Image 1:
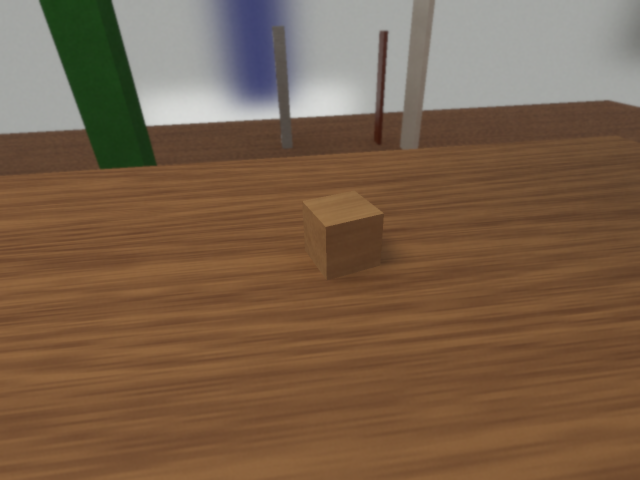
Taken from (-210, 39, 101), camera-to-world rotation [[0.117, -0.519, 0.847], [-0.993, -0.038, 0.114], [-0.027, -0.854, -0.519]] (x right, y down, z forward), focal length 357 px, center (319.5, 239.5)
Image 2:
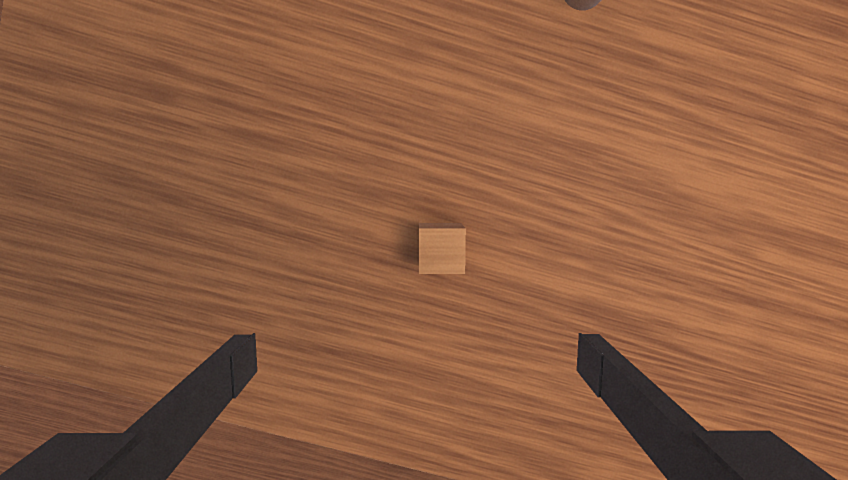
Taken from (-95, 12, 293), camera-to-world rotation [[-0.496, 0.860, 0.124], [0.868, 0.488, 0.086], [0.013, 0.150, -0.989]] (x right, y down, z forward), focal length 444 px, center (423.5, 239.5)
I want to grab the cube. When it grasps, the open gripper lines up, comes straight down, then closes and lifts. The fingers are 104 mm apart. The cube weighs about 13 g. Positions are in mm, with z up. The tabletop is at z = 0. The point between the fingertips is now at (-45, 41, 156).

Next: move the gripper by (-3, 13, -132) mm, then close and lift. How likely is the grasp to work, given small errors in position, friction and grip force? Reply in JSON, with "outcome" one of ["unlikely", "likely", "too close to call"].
{"outcome": "likely"}
